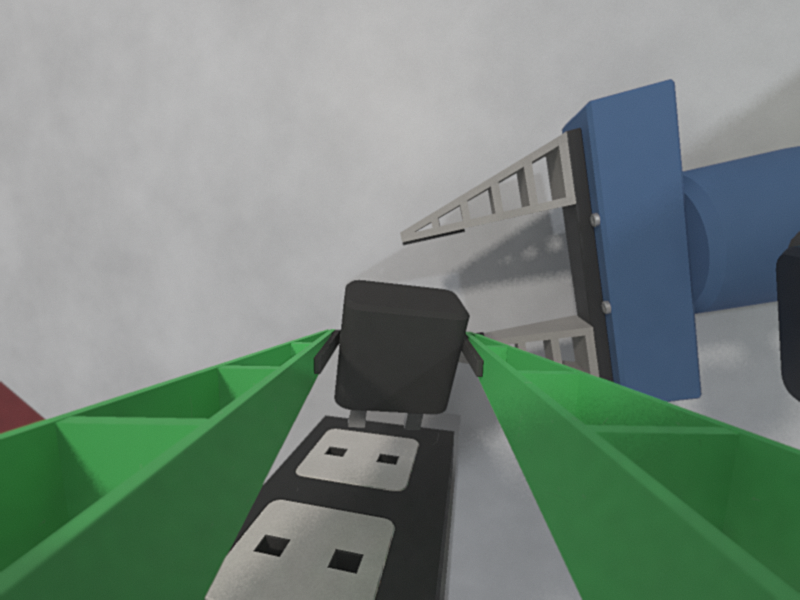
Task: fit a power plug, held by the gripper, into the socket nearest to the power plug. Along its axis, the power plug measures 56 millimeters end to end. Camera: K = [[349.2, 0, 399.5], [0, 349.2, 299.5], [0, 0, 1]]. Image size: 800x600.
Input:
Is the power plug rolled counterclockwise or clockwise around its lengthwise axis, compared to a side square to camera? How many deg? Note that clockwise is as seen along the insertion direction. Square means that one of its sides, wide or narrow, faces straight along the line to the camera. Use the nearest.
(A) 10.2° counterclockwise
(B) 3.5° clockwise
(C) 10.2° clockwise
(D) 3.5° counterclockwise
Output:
A

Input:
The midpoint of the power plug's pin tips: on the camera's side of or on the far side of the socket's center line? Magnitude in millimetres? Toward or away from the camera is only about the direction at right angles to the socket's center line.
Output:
2 mm to the camera's side

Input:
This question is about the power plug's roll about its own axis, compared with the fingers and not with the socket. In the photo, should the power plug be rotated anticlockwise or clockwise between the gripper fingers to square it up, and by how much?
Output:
It should be rotated 6.0° clockwise between the fingers.

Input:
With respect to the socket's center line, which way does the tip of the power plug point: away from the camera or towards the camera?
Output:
Away

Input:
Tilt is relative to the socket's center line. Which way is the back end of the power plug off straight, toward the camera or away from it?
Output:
Toward the camera, by 13.8°.

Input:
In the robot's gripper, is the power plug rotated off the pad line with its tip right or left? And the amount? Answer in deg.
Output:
7.7° left

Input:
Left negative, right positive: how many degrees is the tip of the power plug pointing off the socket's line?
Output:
-6.7°

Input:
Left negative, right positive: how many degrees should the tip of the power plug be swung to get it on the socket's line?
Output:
6.7°

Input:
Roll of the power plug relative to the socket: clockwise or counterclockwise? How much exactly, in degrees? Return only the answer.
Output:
18.8° counterclockwise

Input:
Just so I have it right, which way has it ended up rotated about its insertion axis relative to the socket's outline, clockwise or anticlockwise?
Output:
Anticlockwise

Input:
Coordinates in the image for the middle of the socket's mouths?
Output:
(361, 455)

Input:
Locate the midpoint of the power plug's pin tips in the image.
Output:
(384, 425)

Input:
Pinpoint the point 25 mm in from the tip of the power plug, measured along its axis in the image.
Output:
(393, 372)

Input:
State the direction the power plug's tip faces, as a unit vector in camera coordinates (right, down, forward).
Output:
[-0.15, 0.92, 0.37]

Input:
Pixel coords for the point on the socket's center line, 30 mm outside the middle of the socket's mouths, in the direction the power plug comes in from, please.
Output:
(361, 385)

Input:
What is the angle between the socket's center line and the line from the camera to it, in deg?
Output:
57.3

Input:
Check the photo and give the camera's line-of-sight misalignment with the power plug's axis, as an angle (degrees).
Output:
48.3

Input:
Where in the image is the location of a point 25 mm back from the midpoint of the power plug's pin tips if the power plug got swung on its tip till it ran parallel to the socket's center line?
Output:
(384, 365)

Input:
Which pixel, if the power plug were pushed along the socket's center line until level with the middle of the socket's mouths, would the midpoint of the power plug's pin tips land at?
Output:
(383, 457)

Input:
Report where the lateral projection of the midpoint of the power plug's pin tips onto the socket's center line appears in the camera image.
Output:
(361, 423)
